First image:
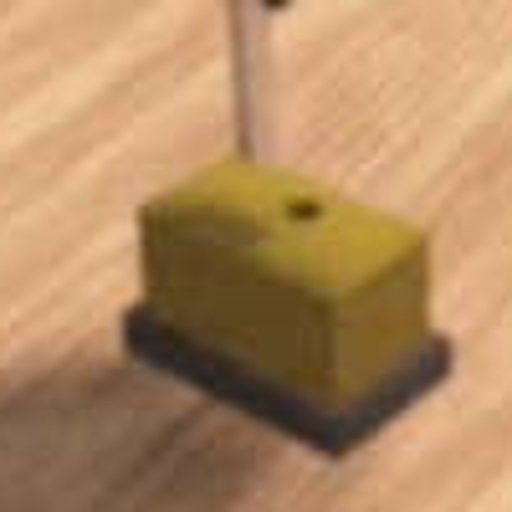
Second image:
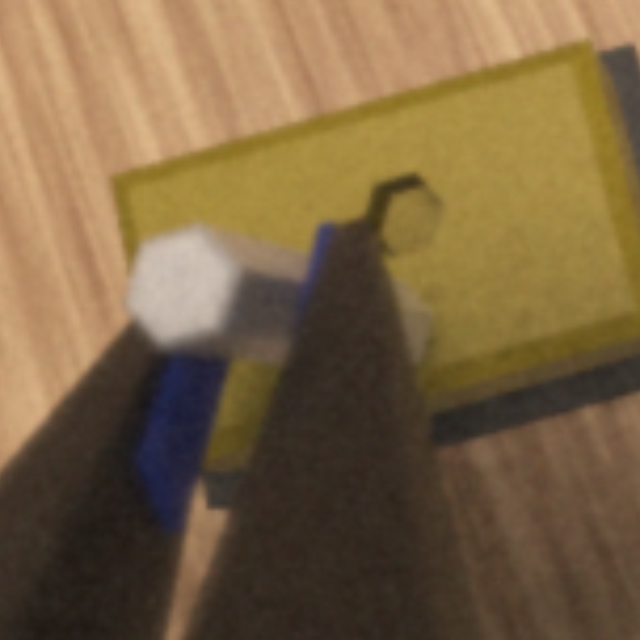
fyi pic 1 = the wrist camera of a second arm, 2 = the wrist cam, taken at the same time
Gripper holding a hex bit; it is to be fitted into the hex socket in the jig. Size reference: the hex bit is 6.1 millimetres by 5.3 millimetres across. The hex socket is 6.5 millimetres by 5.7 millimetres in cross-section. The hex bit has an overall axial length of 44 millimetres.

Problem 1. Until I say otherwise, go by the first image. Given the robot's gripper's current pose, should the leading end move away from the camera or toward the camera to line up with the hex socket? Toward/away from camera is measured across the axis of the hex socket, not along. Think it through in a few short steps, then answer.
The first image: leading end at (258, 157), hex socket at (302, 210)
The second image: leading end at (391, 327), hex socket at (402, 215)
Let g be the gap along the axis, d the offset away from the first image's camera, and s the offset to the right in the first image
s ≈ -6.2 mm
In the first image it looks 7.6 mm out along the axis: 0.84 g + 0.55 d + 0.01 s = 7.6
In the second image it looks -2.9 mm out along the axis: 0.21 g + 0.97 d - 0.09 s = -2.9
Solving: g = 13.3 mm, d = -6.5 mm
So: away
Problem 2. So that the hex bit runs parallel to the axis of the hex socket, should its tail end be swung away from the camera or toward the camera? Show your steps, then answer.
If it were straight, the hex bit would be seen about 58° from end-on
It's seen about 60° from end-on
Its tail end leans 60 - 58 = 2° away from the camera, so its leading end points toward the camera
So: toward
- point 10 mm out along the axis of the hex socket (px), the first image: (301, 152)
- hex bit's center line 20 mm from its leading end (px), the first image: (249, 32)
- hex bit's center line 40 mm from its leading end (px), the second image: (206, 291)
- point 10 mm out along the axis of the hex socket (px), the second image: (376, 200)
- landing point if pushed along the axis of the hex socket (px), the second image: (425, 337)
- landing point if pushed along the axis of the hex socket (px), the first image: (260, 236)
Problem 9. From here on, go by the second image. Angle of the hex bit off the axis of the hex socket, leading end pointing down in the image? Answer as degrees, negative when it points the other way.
-1
